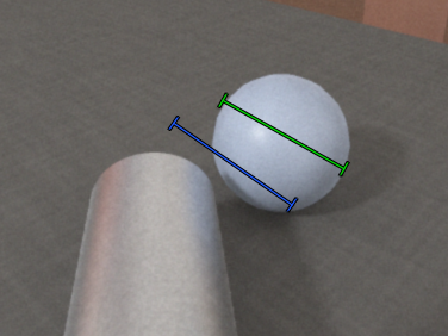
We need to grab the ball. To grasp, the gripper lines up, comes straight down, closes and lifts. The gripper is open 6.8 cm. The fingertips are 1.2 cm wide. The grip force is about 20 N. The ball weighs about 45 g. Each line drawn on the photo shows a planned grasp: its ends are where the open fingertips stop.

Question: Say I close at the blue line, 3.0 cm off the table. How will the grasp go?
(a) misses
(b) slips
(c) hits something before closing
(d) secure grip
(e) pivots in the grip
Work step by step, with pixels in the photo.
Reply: Open fingertips: (173, 123) and (292, 204)
Way in: clear.
The fingers overlap it by 1.2 cm from their tips.
They meet a corner or a slope.
That's too steep for friction to hold.
Answer: b
